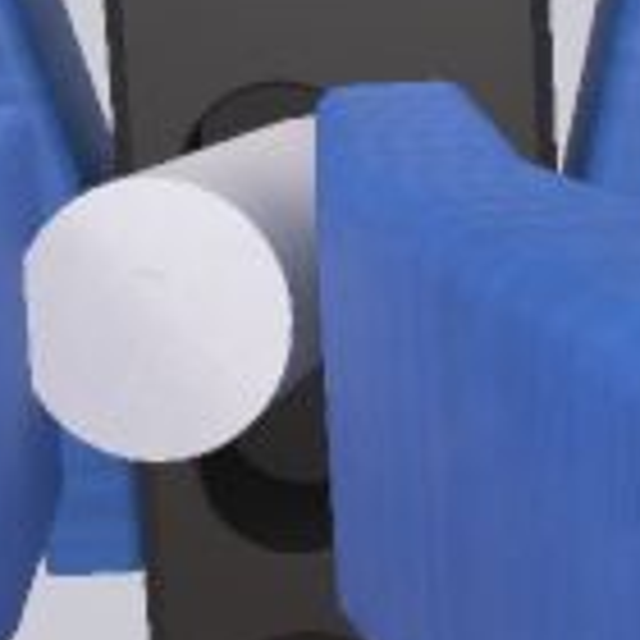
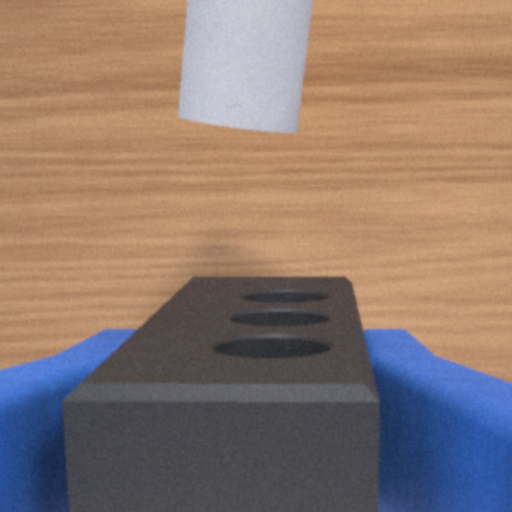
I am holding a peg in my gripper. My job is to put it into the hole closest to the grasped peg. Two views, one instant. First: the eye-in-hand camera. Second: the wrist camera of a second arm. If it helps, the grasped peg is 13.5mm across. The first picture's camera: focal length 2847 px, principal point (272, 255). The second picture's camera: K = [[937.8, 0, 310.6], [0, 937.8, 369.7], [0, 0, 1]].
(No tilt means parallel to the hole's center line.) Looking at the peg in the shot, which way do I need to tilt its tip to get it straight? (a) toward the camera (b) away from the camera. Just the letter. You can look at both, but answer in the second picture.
a
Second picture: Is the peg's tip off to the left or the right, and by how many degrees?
The left, 7°
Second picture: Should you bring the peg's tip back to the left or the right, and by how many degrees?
The right, 7°
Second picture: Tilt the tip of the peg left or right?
Right
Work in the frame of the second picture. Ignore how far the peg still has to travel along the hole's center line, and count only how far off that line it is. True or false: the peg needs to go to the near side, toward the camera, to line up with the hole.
False
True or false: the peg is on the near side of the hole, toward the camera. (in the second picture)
True
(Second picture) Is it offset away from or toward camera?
Toward
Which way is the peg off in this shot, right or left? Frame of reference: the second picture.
It's off to the left.
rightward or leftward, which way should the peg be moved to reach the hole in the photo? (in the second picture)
rightward
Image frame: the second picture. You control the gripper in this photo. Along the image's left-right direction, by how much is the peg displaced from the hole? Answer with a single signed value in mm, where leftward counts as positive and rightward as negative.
+4 mm
